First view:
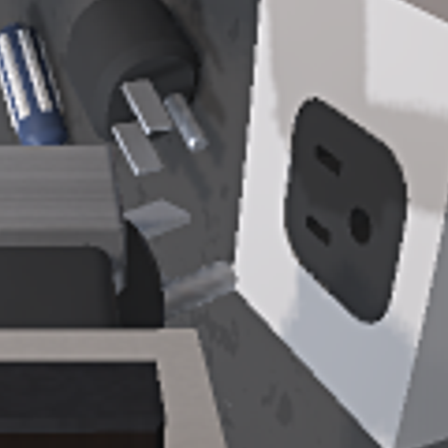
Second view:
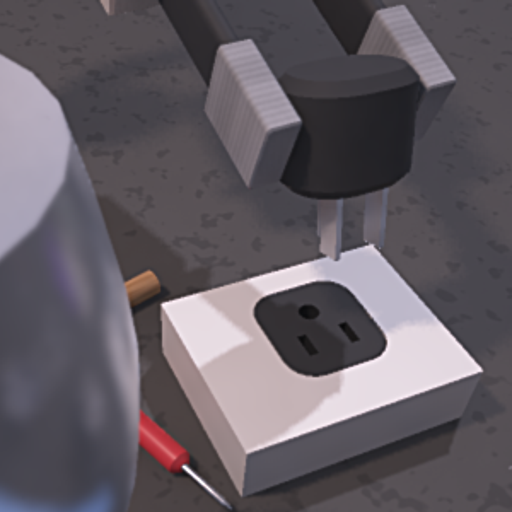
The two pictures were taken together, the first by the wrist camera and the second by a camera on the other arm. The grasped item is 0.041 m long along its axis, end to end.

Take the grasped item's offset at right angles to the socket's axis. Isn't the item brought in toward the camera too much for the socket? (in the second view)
No
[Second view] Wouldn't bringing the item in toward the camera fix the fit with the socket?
Yes
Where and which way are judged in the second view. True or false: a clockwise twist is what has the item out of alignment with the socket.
False
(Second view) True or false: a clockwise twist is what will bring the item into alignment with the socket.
True
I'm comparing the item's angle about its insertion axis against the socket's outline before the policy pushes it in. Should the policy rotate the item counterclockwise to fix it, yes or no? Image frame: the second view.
No.
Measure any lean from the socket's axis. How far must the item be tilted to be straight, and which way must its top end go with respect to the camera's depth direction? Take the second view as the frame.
14 degrees, top end toward the camera
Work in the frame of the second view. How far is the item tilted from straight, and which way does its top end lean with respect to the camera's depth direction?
14 degrees, top end away from the camera
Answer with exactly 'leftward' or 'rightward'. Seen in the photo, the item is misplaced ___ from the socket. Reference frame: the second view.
rightward
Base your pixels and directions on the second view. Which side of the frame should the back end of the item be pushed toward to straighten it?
Right
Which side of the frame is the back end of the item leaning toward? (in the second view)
Left
